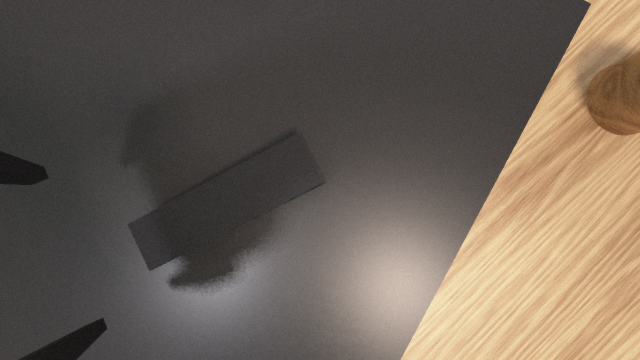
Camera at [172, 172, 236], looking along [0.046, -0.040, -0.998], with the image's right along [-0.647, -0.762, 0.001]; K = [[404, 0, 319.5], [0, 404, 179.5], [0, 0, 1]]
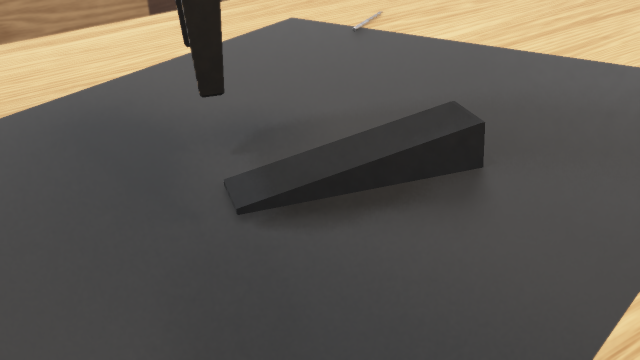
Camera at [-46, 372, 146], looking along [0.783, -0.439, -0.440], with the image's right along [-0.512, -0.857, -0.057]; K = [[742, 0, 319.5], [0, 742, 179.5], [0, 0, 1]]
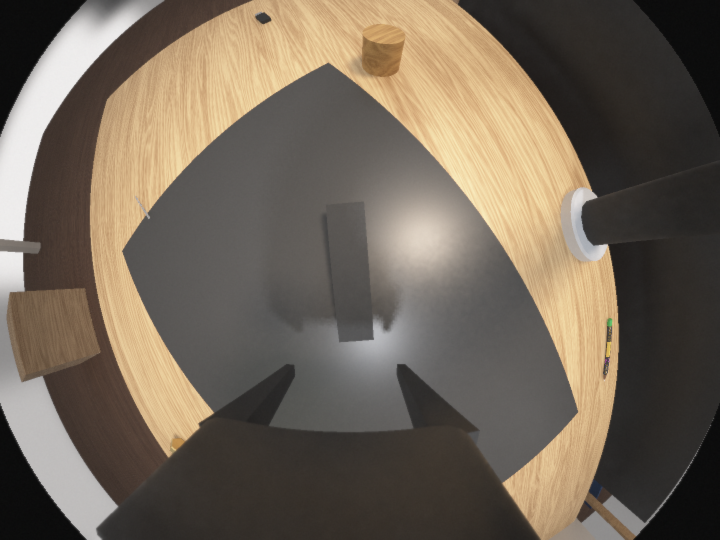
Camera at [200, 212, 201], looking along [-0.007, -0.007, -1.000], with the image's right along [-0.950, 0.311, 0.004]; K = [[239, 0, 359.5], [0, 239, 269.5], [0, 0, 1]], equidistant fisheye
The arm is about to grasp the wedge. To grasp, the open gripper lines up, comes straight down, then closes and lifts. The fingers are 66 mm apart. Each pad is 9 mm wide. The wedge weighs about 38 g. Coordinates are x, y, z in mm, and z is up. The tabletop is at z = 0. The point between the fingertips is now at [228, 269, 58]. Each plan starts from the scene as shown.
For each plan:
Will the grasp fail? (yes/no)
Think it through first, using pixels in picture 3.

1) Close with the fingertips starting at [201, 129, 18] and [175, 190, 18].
Open fingertips: [325, 176] and [380, 235]
Their height above the table: 18 mm
Way in: clear.
The fingers overlap it by 4 mm from their tips.
They meet a corner or a slope.
That's too steep for friction to hold.
Answer: yes

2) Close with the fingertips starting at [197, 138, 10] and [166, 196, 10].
Open fingertips: [334, 186] and [392, 239]
Their height above the table: 10 mm
Way in: clear.
The fingers overlap it by 12 mm from their tips.
They meet a corner or a slope.
That's too steep for friction to hold.
Answer: yes

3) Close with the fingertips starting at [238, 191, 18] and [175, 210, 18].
Open fingertips: [303, 261] and [388, 259]
Their height above the table: 18 mm
Way in: clear.
Between the pads: nothing. They close 2 mm short of it.
Answer: yes
